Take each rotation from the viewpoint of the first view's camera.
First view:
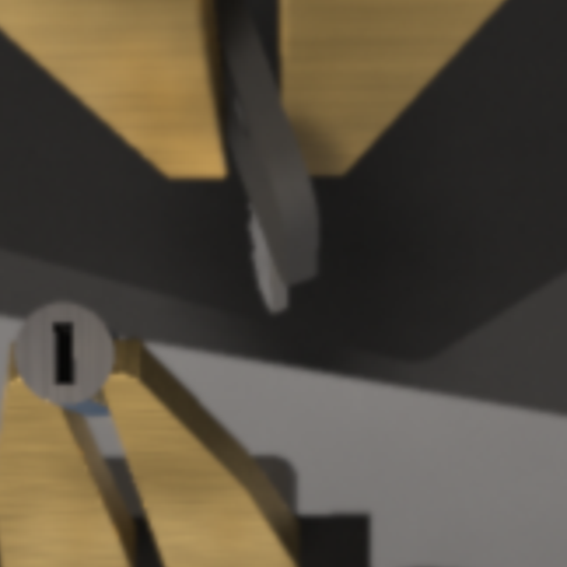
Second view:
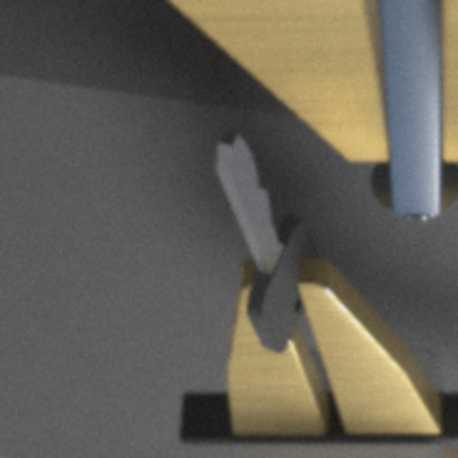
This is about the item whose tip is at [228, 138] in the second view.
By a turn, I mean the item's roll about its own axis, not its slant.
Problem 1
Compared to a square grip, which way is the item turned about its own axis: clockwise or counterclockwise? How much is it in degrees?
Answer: 20° counterclockwise
